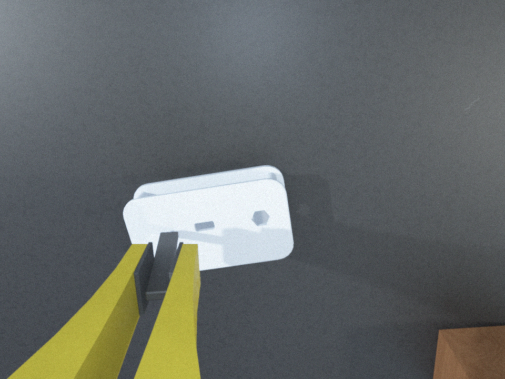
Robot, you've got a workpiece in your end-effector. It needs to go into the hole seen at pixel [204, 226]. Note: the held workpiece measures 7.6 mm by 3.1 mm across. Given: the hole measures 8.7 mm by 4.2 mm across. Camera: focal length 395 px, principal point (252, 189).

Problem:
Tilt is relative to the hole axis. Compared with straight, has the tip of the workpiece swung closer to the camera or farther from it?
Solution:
farther
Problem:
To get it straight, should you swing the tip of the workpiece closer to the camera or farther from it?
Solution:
closer
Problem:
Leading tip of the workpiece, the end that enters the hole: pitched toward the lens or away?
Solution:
Away
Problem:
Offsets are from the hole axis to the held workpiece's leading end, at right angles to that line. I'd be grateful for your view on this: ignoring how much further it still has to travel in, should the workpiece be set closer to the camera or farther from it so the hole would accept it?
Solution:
closer
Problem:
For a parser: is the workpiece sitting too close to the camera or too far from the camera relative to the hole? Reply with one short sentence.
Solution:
It is too far from the camera.
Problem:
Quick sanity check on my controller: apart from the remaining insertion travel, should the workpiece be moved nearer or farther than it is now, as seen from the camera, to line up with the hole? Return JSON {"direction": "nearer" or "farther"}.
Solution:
{"direction": "nearer"}
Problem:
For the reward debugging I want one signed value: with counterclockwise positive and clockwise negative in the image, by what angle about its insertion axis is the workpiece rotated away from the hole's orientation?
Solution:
-9°
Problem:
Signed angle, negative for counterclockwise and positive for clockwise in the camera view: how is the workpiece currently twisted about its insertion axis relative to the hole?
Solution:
9°
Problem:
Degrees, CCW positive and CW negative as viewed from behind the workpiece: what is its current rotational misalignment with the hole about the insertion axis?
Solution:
-9°
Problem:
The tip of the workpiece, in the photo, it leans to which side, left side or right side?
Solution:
left
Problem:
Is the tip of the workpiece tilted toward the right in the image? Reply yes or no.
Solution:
no
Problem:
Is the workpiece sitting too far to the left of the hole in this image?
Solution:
Yes
